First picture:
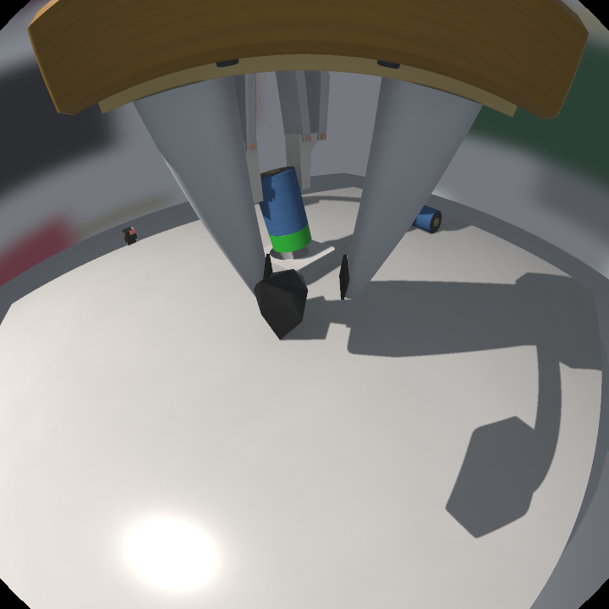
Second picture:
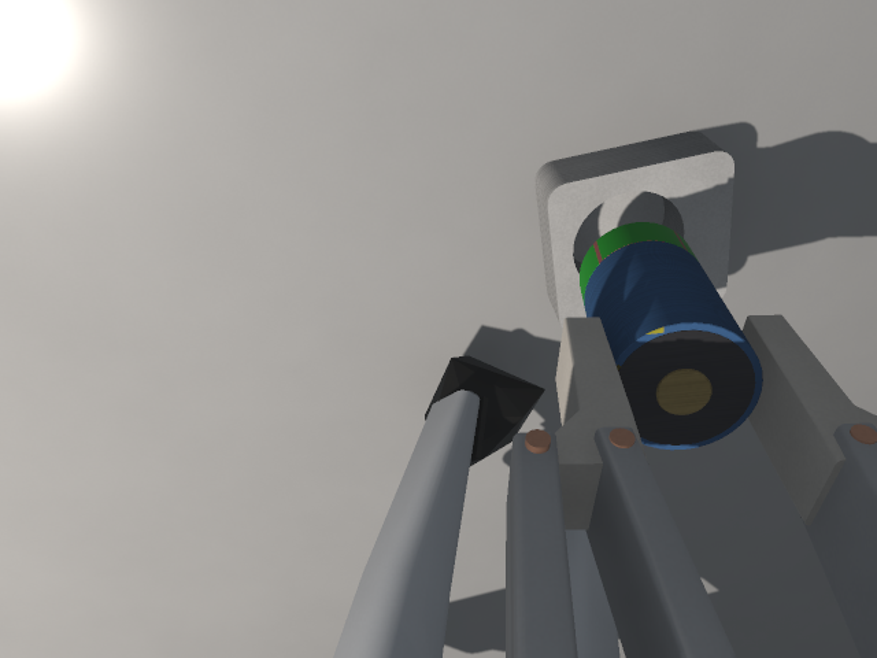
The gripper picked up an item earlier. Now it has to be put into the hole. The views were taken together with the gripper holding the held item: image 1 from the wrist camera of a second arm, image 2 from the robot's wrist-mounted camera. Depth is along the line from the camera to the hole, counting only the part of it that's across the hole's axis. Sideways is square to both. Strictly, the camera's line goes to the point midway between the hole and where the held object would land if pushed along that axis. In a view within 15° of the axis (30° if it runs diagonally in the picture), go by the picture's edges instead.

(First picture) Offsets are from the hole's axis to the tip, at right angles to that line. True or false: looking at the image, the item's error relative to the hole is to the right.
True
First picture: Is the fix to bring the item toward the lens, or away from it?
Away from the lens, 4.4 mm.
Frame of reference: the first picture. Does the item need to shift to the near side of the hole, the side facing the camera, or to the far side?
far
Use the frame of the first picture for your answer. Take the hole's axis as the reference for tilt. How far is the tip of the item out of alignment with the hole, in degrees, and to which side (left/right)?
11 degrees, right
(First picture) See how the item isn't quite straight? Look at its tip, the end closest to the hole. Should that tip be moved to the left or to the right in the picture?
Left
